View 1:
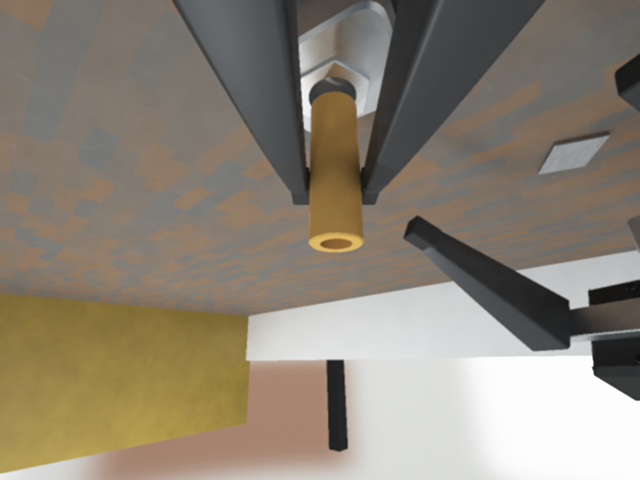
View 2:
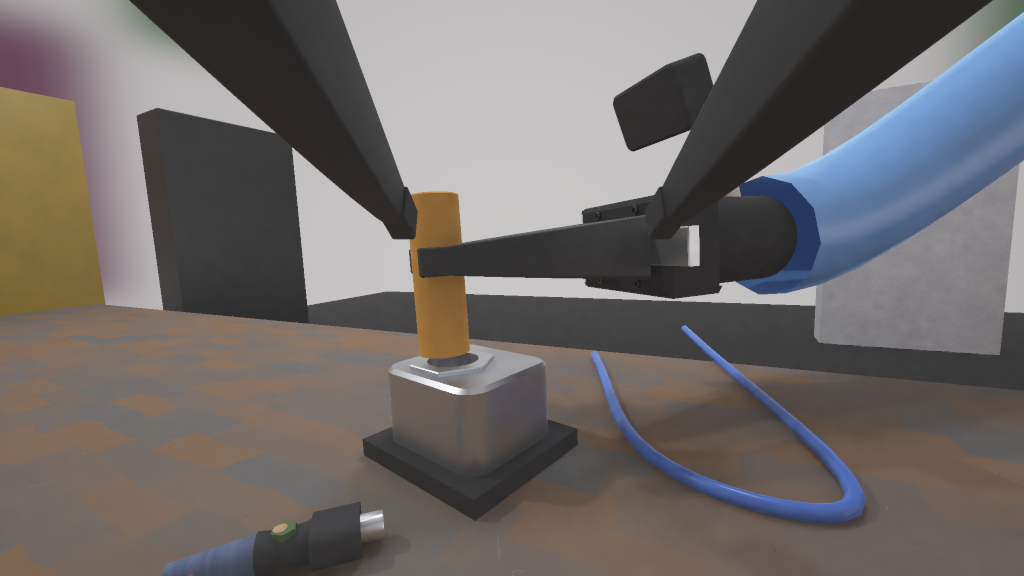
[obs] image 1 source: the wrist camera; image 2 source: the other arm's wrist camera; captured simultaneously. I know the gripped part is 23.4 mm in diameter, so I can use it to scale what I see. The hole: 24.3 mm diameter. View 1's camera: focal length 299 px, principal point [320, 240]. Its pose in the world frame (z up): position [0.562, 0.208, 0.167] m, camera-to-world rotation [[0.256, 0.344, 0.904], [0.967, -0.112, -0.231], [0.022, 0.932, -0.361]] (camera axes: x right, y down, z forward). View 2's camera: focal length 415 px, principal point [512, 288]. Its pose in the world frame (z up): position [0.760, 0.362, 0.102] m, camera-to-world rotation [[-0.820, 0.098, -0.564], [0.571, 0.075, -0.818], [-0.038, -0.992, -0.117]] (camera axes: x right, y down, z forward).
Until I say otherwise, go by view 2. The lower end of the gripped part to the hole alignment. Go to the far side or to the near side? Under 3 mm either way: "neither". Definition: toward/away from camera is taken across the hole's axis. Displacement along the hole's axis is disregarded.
neither
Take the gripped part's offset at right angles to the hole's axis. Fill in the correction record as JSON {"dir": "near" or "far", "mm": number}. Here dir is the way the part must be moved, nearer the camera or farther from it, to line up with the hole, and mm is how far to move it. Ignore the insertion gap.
{"dir": "far", "mm": 1.3}
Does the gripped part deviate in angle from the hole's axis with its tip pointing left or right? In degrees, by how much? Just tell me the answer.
Right, 1.3 deg
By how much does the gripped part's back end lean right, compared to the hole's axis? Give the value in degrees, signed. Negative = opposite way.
-1.3
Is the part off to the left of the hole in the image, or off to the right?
It's off to the left.
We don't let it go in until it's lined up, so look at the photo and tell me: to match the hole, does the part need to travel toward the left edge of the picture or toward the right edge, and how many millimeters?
Toward the right edge, 3.6 mm
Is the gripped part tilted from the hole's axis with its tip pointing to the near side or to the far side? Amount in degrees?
Near side, 1.0 deg
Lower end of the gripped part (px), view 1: [333, 110]
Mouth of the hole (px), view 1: [332, 97]
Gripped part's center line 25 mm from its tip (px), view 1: [334, 151]
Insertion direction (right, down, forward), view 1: [-0.02, -0.93, 0.36]
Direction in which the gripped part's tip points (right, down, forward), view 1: [0.00, -0.94, 0.34]
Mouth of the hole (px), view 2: [453, 359]
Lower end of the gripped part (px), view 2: [444, 351]
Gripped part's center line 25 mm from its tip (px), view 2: [440, 298]
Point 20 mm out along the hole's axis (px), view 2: [450, 317]
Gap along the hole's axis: 4.3 mm
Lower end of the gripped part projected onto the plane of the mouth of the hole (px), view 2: [445, 360]
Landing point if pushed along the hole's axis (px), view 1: [333, 103]
